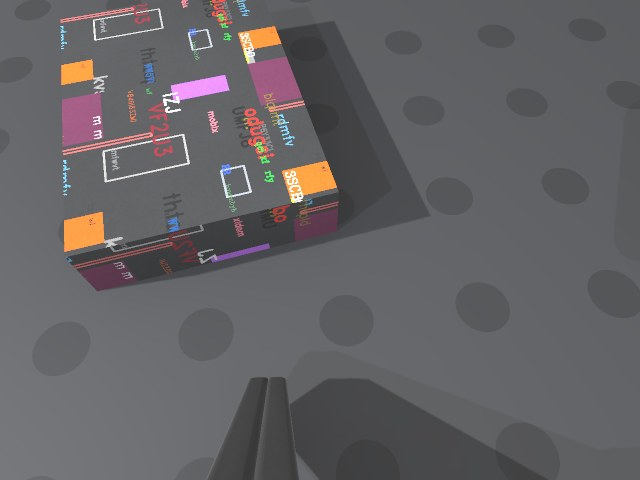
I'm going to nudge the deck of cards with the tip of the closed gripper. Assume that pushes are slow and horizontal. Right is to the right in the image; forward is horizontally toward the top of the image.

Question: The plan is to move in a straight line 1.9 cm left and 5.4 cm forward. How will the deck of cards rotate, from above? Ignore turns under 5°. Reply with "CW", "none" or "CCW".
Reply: none

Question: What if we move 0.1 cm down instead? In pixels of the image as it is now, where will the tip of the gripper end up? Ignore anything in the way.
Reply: (270, 397)
